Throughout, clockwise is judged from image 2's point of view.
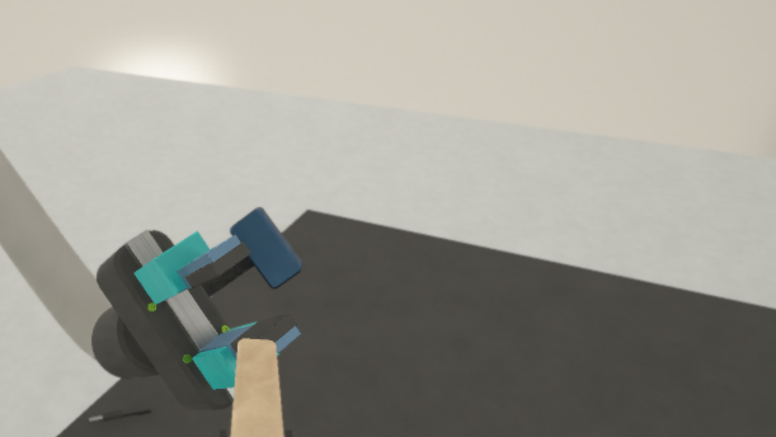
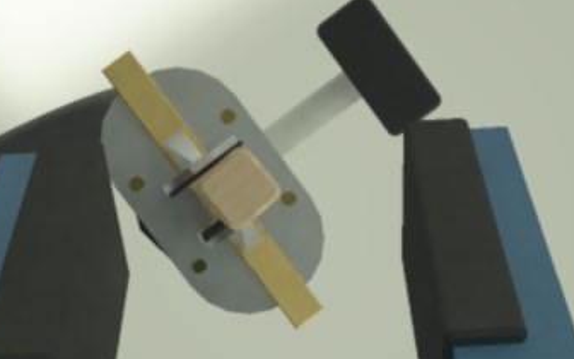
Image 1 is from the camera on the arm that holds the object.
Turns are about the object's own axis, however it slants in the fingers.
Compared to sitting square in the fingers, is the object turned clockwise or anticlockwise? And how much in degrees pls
anticlockwise, 4 degrees

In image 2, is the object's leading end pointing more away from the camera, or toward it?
toward

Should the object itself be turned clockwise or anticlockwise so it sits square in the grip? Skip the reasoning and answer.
clockwise
